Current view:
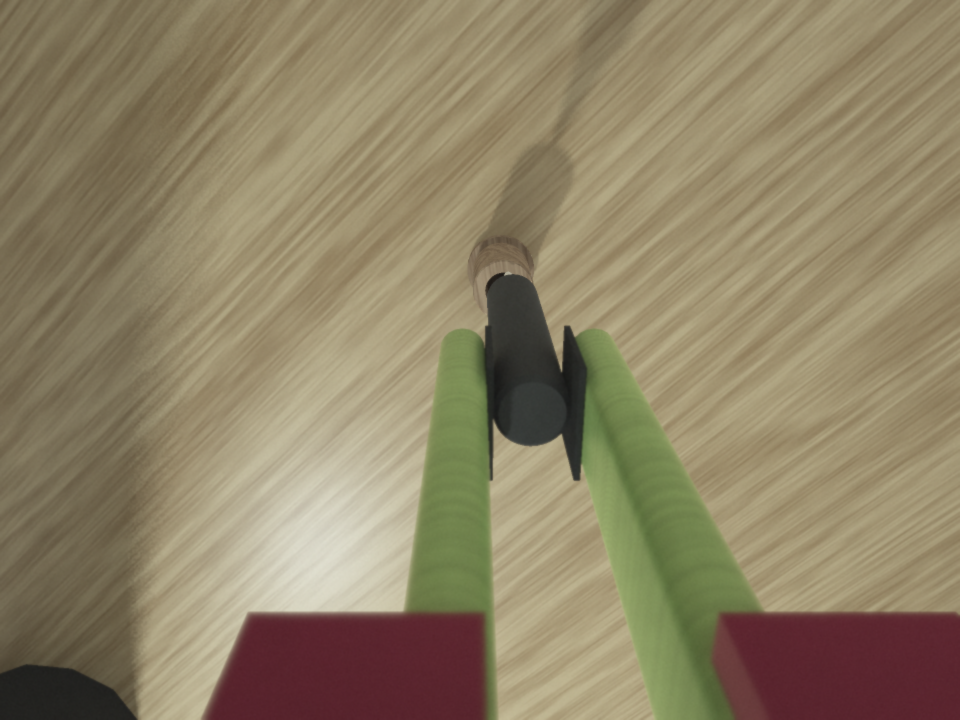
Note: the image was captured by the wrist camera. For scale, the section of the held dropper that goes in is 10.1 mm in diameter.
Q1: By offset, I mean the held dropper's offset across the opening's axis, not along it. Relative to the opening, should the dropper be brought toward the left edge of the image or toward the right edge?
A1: It should be brought toward the left edge.
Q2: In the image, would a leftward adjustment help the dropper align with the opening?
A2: Yes
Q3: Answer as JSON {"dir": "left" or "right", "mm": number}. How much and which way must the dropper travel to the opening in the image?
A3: {"dir": "left", "mm": 1.1}
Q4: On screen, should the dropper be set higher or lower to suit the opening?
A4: lower
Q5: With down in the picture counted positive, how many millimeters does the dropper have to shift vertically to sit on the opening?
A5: 5.8 mm
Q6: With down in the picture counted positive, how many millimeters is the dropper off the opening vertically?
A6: -5.8 mm
